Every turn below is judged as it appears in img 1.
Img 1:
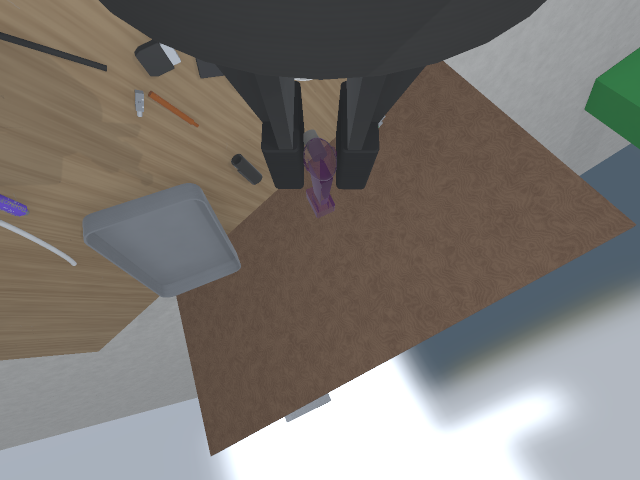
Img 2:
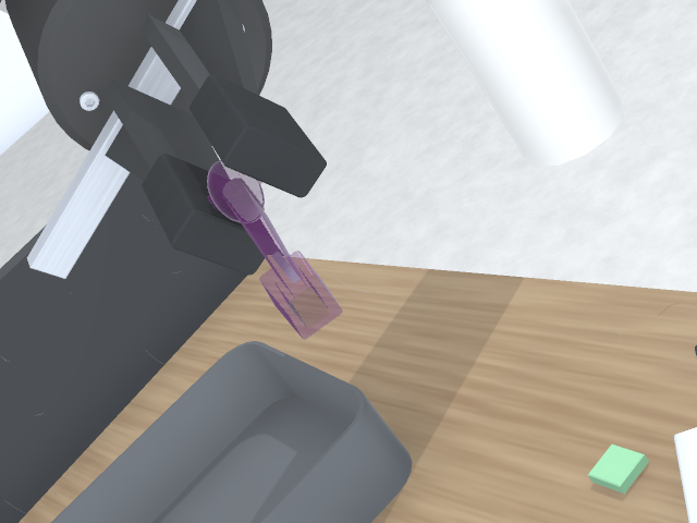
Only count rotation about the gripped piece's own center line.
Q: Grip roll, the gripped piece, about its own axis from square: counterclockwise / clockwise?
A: Counterclockwise
